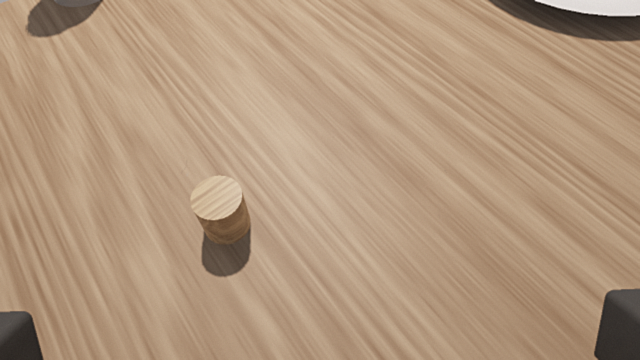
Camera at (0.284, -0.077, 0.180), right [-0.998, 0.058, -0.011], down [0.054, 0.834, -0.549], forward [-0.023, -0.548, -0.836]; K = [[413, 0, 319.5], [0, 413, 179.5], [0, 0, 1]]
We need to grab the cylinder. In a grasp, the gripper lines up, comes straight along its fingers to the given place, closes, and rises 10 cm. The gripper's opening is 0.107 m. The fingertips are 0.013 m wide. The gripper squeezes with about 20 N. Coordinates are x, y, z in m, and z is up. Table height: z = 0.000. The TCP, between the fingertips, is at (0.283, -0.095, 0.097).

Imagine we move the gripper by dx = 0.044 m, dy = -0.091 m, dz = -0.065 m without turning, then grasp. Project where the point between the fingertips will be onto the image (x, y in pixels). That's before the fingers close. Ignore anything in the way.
(211, 160)

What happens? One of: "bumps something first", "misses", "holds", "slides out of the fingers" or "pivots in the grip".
misses

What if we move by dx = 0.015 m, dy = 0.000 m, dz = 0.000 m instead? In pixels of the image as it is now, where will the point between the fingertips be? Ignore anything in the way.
(244, 339)

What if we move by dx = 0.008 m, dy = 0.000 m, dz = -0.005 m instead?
(280, 342)
